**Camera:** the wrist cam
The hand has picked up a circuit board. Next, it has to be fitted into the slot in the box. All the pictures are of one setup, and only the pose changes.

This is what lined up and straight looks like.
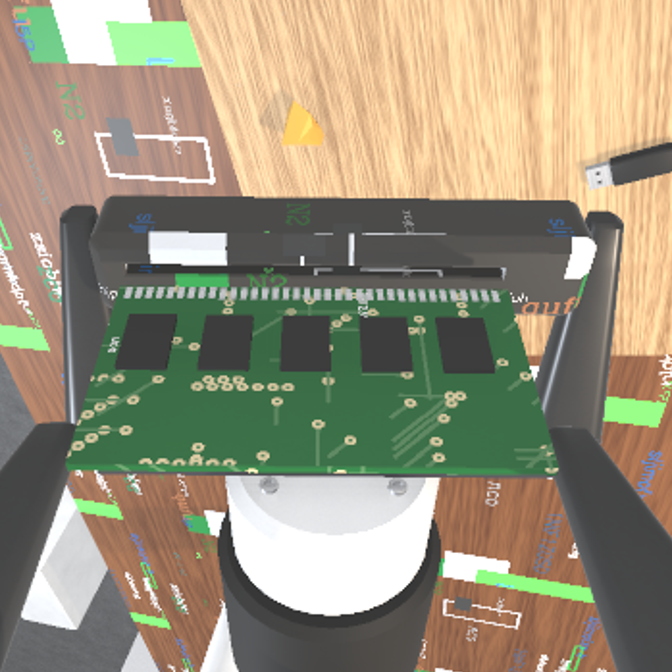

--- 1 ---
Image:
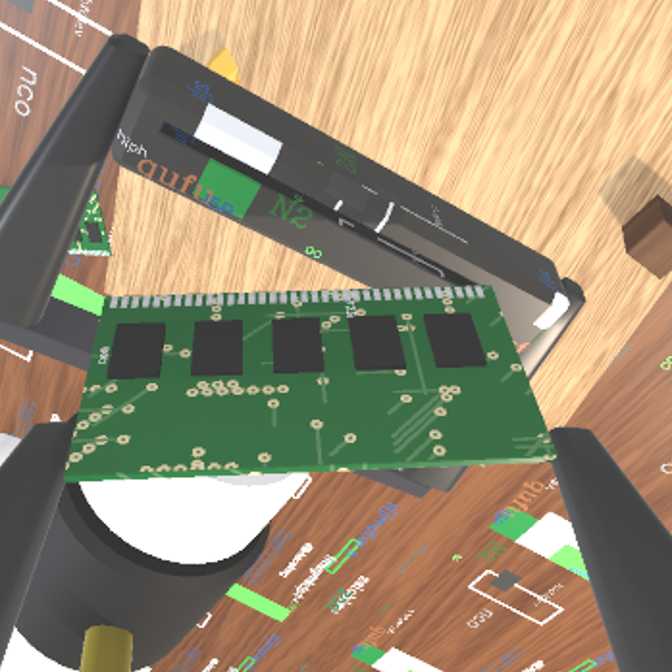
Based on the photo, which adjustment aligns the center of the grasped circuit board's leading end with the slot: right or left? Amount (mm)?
8.2 mm right
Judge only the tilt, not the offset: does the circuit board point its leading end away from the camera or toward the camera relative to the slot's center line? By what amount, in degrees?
1° away

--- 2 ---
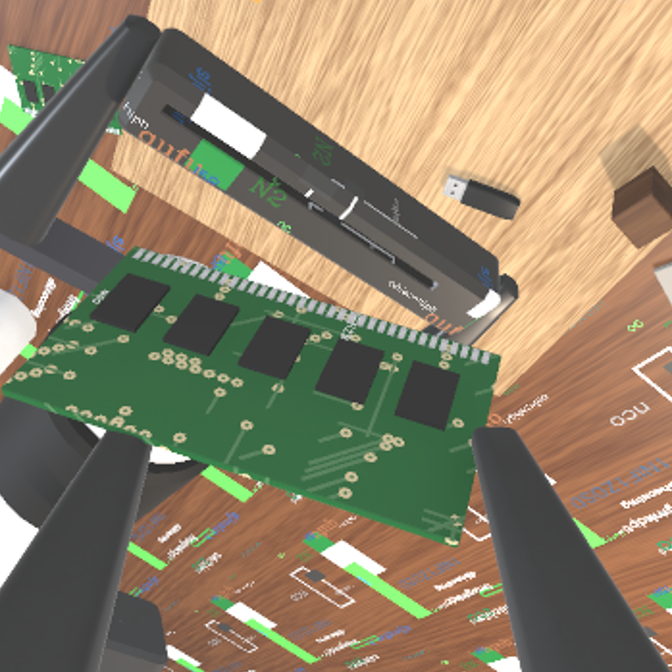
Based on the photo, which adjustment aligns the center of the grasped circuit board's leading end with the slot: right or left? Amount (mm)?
3.4 mm left
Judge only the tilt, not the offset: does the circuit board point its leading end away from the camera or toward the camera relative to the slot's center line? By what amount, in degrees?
9° away

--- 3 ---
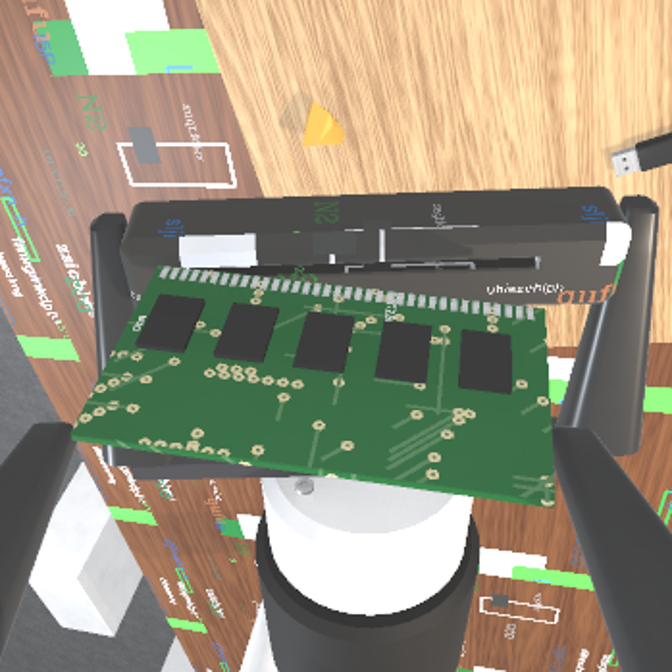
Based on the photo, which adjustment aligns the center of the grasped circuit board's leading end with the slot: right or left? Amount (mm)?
0.1 mm left
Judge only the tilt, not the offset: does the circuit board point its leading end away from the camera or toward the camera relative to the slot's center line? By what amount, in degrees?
1° toward

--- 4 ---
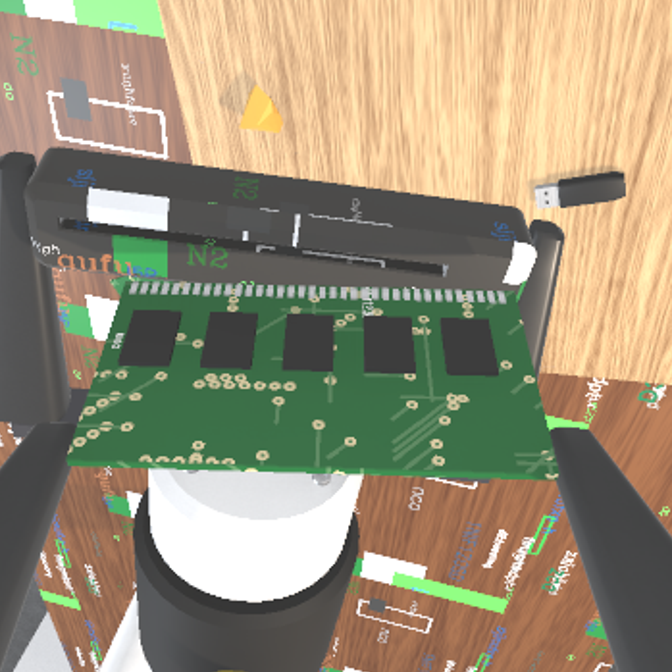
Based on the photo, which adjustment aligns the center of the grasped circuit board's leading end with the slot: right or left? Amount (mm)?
12.7 mm left
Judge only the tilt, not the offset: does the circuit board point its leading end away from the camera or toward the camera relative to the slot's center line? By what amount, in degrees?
1° toward

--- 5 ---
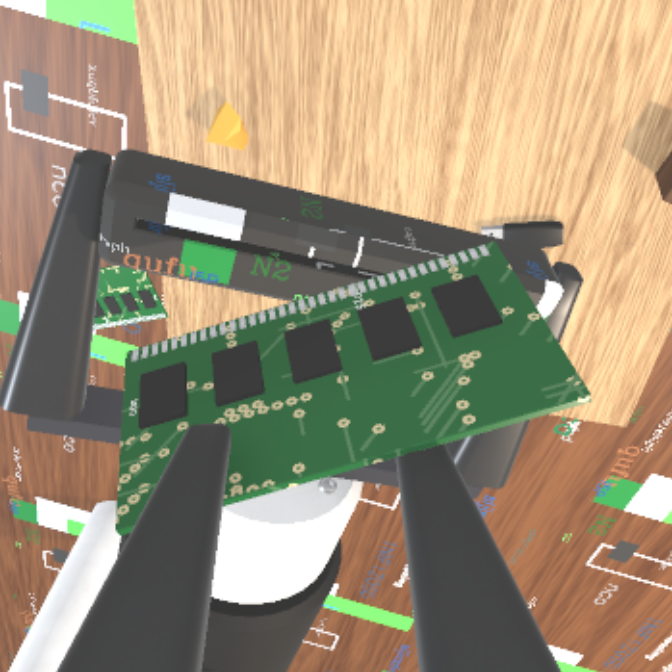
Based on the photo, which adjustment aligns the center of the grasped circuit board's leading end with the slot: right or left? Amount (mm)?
2.8 mm right
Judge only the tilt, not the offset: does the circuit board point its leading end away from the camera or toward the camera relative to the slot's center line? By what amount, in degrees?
2° away

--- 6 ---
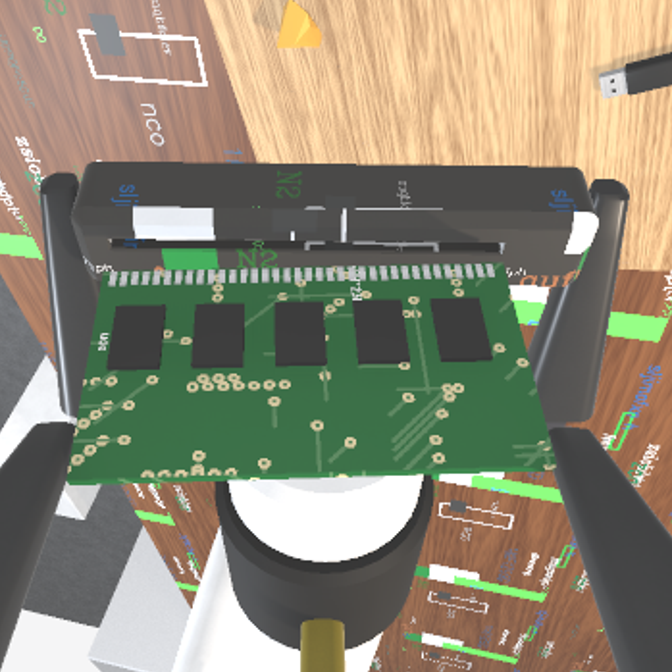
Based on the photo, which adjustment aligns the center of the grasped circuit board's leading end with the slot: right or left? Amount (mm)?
0.1 mm right
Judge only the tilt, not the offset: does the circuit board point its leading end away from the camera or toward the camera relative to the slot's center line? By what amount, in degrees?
0°

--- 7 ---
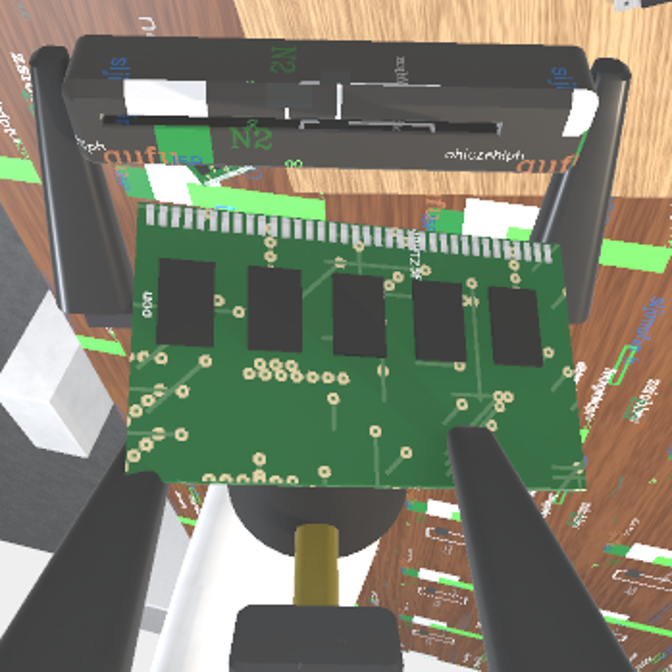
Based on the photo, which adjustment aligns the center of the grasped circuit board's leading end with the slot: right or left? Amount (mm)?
11.3 mm left
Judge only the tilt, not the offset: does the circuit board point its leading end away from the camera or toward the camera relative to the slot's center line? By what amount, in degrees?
17° toward
